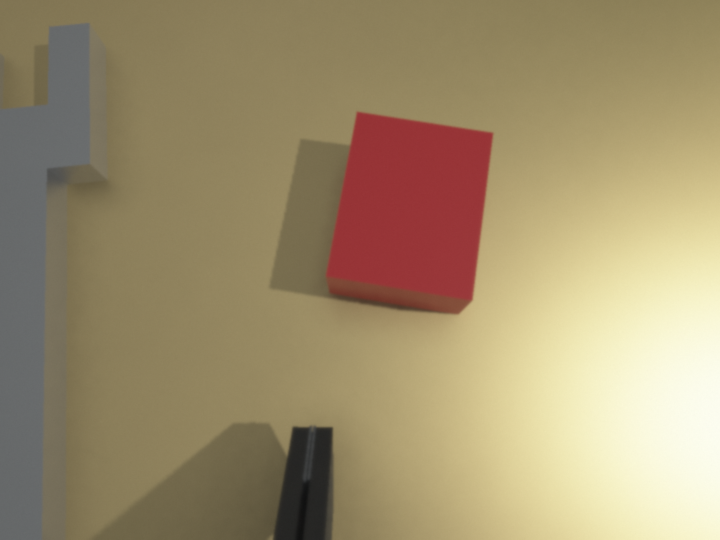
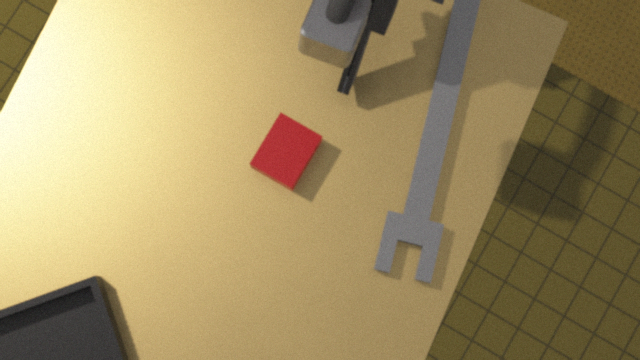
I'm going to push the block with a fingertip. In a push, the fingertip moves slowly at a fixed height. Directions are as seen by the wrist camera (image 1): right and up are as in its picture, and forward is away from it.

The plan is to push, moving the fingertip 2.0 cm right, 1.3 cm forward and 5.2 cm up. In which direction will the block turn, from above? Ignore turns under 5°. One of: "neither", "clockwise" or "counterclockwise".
neither

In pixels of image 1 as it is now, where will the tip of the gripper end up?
[396, 244]

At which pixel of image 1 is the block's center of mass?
[408, 215]

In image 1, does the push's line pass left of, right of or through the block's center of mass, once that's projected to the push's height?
Through it

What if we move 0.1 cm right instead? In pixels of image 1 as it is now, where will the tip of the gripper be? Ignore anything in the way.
[318, 465]
